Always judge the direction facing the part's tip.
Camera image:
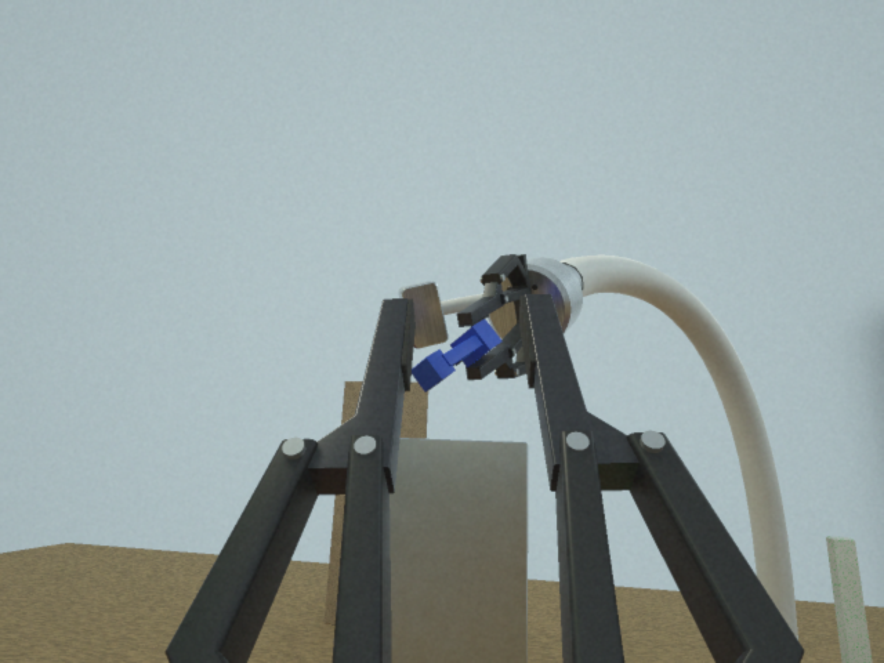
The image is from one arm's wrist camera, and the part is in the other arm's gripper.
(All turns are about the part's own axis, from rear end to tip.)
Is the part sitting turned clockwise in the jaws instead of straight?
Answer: No
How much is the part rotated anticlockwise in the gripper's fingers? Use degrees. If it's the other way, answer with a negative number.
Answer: +31.8
